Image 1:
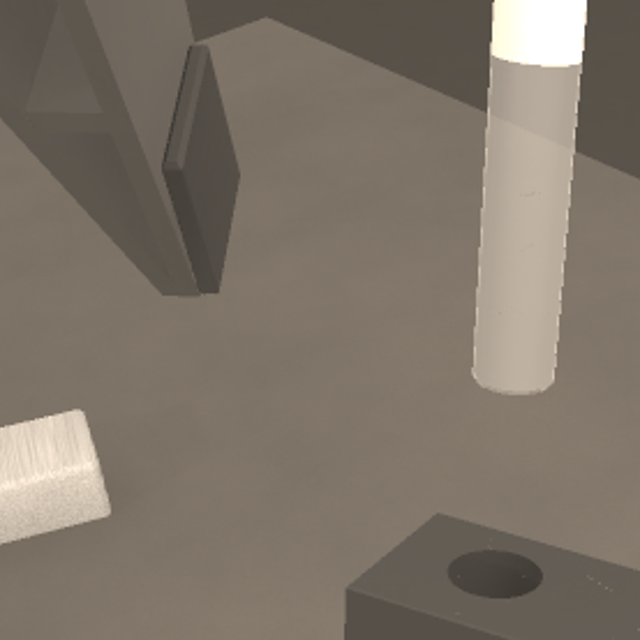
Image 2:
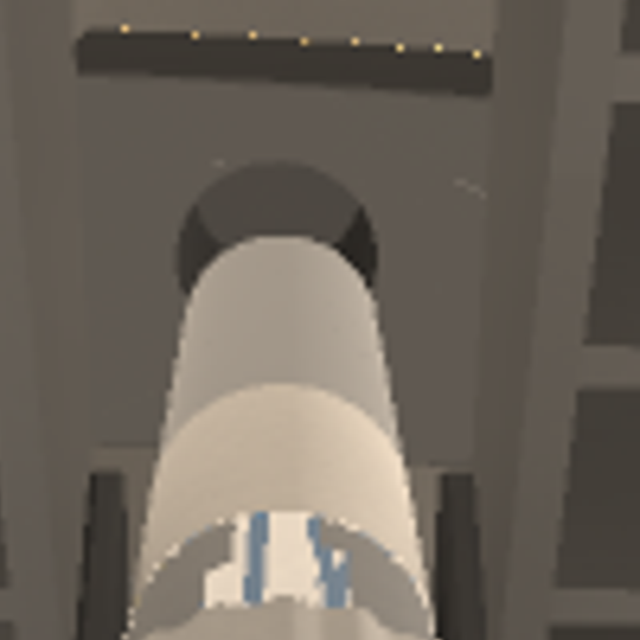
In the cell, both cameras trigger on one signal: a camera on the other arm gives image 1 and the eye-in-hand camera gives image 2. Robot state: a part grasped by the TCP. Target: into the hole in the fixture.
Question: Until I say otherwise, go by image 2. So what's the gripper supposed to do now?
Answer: It's lined up and straight, so guide it straight in.
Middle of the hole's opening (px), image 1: (495, 573)
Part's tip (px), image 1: (513, 380)
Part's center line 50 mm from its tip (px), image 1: (533, 95)
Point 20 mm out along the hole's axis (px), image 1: (501, 479)
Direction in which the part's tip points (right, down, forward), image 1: [-0.09, 0.88, 0.46]
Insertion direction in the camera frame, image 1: [-0.09, 0.88, 0.46]
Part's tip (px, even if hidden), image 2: (280, 325)
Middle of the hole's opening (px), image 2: (276, 258)
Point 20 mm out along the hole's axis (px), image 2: (276, 296)
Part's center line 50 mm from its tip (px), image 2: (280, 483)
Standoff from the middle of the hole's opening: 39.4 mm
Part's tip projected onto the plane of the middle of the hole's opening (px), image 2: (280, 246)
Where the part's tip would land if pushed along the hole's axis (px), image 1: (499, 571)
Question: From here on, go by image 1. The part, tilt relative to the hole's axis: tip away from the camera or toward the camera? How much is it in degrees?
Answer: 0°
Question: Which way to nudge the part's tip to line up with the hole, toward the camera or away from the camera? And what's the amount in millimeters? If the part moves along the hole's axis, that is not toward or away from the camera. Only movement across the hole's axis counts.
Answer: Toward, 1.0 mm
